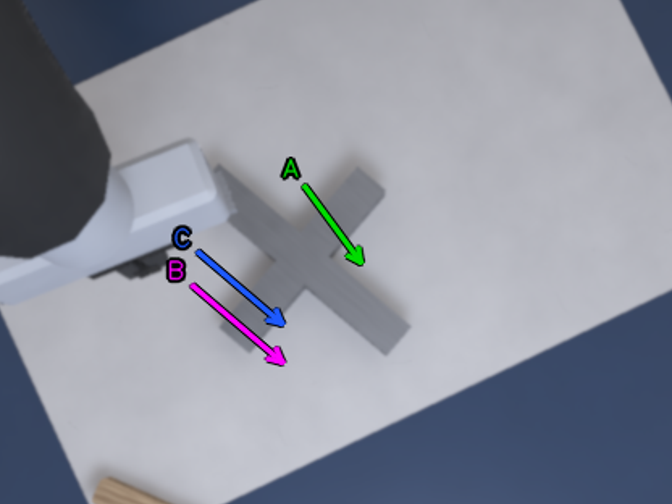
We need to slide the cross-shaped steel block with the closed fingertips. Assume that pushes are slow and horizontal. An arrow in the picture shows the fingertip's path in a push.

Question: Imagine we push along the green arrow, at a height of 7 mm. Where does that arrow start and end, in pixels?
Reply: From (304, 186) to (360, 262)

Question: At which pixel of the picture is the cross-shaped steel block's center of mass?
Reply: (303, 260)

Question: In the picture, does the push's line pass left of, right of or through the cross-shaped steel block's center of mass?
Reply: Right of it

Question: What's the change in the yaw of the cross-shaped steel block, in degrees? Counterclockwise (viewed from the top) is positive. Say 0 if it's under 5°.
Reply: -35
